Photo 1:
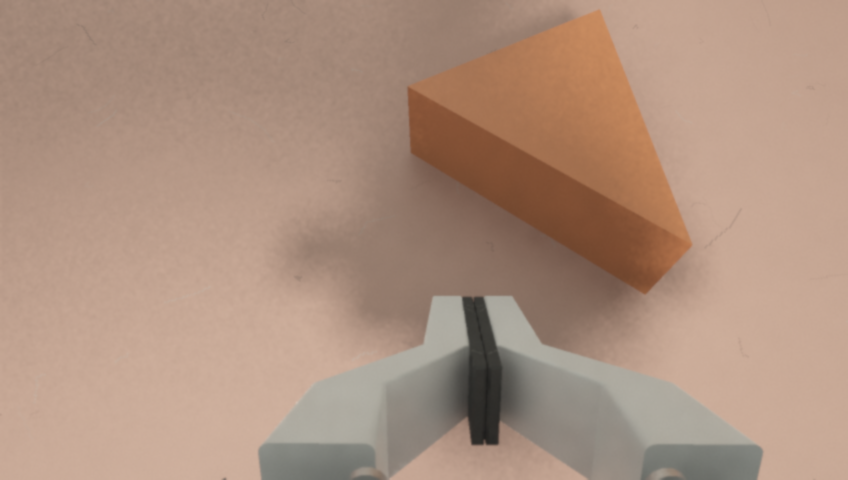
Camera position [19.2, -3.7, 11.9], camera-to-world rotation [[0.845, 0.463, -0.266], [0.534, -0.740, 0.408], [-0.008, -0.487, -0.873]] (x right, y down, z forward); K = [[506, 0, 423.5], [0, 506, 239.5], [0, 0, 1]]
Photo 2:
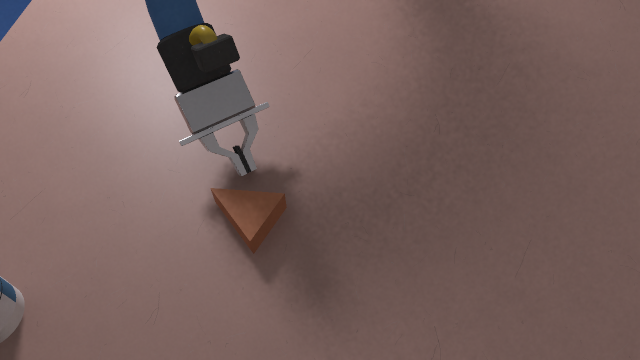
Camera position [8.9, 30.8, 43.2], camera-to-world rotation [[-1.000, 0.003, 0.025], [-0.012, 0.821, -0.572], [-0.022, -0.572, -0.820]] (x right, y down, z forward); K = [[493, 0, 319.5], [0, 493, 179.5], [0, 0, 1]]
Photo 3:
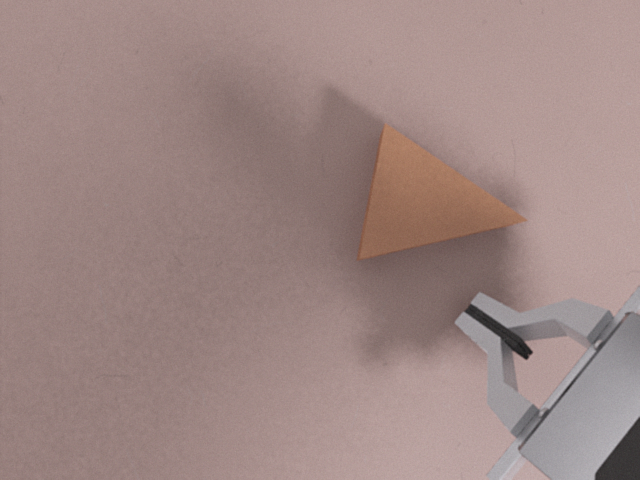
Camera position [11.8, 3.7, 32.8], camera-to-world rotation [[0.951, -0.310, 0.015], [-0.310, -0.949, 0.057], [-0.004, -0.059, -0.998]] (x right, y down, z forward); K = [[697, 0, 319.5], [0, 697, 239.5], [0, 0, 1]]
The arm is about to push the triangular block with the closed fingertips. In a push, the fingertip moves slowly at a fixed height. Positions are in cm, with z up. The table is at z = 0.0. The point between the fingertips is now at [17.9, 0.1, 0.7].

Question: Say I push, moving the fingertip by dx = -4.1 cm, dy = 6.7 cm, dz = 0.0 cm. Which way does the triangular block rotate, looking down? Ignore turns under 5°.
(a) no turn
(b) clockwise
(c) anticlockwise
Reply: b
